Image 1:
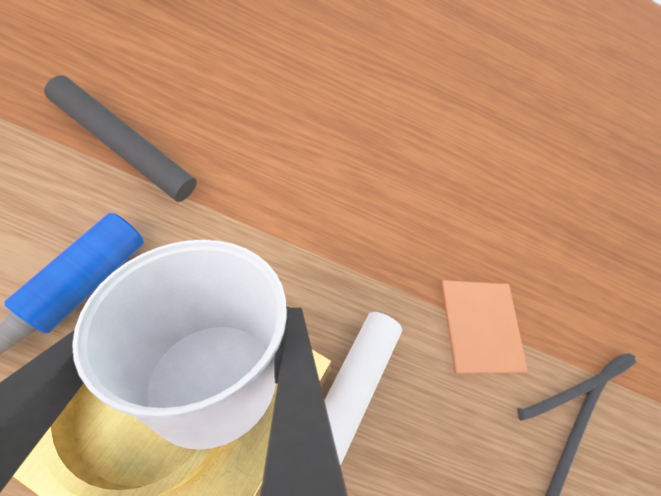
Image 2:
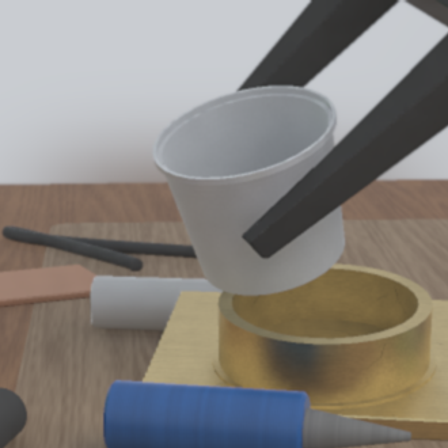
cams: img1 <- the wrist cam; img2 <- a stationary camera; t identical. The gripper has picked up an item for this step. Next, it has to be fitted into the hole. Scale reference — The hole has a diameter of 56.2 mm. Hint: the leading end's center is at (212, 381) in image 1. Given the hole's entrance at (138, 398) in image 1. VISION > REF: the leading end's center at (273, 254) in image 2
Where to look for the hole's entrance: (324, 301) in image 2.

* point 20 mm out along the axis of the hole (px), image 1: (120, 390)
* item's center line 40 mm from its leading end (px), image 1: (187, 320)
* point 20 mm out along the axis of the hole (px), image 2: (325, 238)
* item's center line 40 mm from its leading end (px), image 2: (245, 141)
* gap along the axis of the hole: 7.3 mm
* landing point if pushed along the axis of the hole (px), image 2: (273, 275)
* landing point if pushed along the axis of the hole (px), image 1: (214, 384)
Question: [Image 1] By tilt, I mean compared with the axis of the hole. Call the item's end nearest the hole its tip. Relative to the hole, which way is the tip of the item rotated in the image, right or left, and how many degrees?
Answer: Right, 5 degrees
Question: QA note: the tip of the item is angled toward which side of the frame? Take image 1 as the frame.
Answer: Right
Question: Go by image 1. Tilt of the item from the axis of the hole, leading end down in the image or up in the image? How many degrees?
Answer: down, 15°
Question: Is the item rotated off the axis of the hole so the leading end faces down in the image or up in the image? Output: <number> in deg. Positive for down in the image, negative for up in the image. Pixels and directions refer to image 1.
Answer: 15
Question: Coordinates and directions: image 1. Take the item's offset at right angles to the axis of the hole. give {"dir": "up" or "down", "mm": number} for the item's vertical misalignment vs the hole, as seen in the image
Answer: {"dir": "up", "mm": 5.5}
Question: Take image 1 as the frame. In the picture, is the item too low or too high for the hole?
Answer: It's too high in the picture.
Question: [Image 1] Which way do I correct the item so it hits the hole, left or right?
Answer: left
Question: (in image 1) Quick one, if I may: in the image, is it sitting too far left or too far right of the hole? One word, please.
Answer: right
